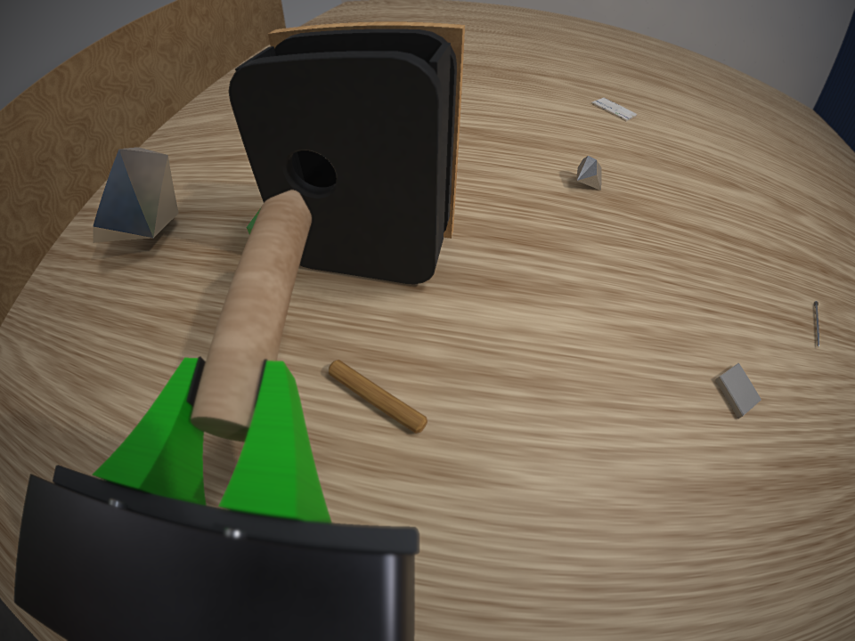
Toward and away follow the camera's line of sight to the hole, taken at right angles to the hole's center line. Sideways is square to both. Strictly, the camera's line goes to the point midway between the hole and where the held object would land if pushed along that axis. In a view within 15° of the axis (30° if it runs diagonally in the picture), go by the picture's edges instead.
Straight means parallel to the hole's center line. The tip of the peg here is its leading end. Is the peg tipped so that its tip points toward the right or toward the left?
Its tip points toward the left.
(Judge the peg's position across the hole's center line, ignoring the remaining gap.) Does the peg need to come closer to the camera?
No.
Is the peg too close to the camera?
Yes.
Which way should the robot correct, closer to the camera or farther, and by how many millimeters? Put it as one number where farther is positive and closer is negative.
+1 mm
